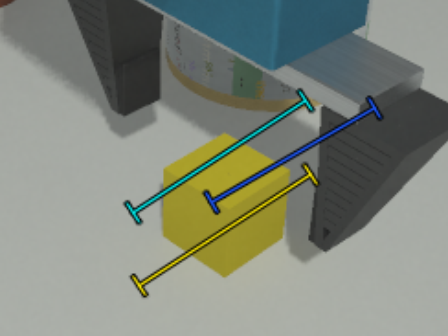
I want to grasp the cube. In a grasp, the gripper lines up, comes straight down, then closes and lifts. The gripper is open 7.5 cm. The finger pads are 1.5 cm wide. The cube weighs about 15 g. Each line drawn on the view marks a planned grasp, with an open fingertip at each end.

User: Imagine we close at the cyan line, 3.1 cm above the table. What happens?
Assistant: The fingers miss it, and close on air.
